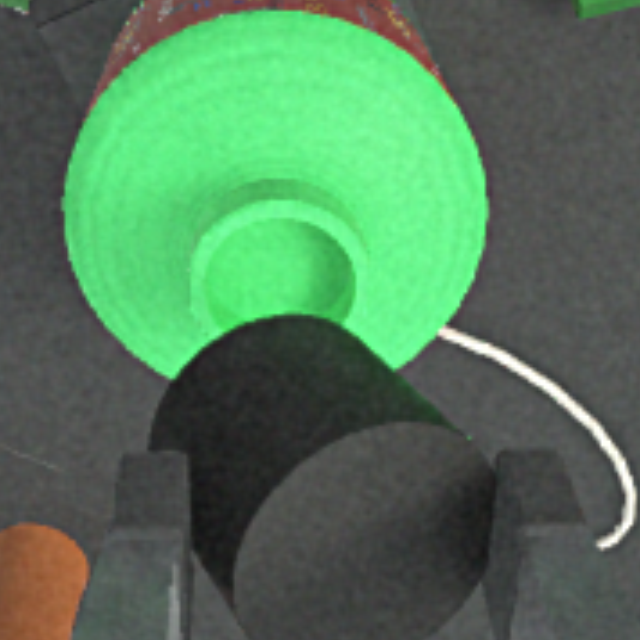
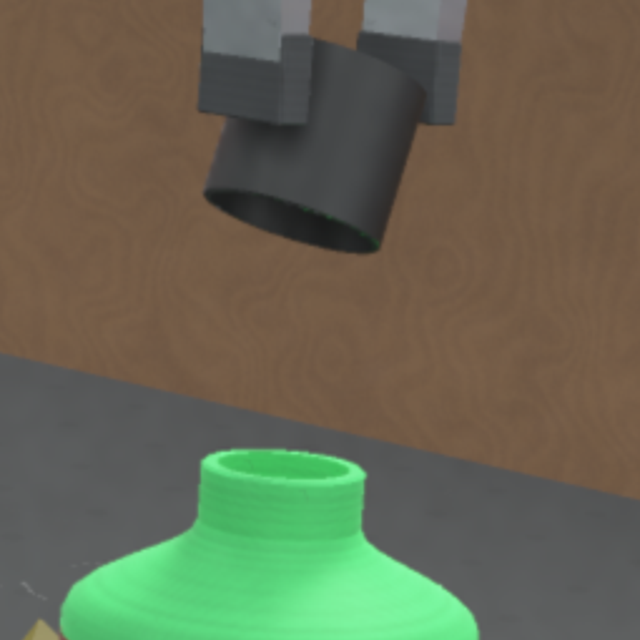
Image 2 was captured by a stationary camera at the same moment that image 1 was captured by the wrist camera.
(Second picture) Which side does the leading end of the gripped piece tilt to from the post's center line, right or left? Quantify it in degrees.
13 degrees left

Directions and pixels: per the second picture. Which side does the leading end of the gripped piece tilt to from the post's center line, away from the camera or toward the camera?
Toward

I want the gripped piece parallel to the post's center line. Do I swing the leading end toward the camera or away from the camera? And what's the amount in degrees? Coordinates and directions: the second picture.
18 degrees away

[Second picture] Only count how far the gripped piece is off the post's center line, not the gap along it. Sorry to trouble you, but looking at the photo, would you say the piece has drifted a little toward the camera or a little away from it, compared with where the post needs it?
toward

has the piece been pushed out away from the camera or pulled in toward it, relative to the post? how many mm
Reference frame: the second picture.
pulled in toward the camera, 1.3 mm
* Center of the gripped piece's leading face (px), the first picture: [270, 431]
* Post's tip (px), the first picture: [279, 288]
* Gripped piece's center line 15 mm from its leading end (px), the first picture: [319, 489]
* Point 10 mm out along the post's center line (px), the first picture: [281, 315]
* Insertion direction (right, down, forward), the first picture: [0.04, -0.57, 0.82]
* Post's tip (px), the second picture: [283, 465]
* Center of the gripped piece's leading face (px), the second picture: [291, 222]
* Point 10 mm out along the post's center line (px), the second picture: [287, 411]
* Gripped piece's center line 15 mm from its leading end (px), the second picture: [315, 144]
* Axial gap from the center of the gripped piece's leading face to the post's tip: 44.6 mm
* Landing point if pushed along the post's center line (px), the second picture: [273, 466]
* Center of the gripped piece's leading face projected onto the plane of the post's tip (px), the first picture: [265, 284]
